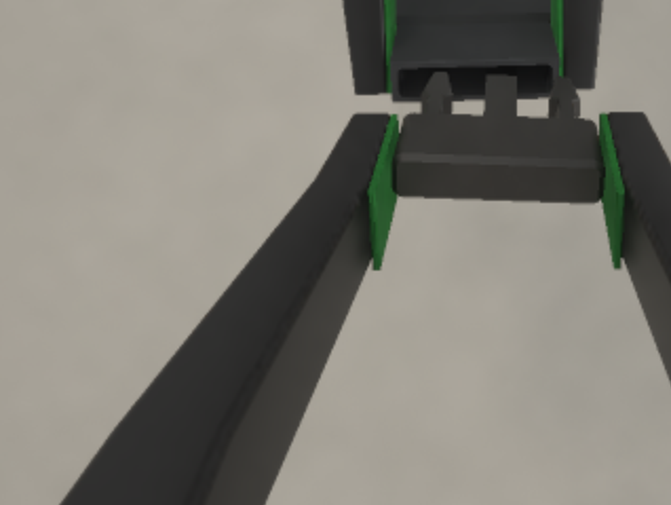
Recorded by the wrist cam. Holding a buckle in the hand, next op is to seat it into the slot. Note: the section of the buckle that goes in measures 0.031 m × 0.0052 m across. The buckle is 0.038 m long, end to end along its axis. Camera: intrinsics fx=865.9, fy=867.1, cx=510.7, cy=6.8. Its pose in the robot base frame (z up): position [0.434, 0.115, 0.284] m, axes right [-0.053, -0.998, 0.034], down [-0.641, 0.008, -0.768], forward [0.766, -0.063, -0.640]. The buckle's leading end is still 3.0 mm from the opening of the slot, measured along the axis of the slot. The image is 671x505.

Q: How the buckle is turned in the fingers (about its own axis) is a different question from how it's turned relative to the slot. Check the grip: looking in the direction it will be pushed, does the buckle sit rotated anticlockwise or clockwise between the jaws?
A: It sits rotated clockwise between the jaws.
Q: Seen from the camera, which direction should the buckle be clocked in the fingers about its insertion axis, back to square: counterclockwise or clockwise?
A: counterclockwise
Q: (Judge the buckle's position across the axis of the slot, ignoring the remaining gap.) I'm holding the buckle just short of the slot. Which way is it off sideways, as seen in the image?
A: Right.
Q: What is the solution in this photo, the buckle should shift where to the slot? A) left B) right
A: A
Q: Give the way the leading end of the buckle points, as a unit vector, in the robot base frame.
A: [0.93, -0.06, -0.36]
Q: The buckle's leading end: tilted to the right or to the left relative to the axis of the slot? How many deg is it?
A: Right, 3.2 deg
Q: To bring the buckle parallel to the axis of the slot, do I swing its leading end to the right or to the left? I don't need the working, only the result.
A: Left
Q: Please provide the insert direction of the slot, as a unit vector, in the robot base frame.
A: [0.93, -0.01, -0.36]
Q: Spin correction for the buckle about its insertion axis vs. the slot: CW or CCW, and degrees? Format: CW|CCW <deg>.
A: CCW 2.7
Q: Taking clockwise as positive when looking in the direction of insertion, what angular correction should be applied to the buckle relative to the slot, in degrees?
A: -2.7°
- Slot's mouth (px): (475, 80)
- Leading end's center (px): (501, 86)
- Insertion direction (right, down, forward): [-0.05, -0.32, 0.94]
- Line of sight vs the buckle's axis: 24.2 deg
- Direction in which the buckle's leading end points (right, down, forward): [0.00, -0.32, 0.95]
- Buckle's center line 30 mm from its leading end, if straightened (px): (508, 158)
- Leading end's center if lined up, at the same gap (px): (475, 86)
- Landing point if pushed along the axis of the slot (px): (500, 80)
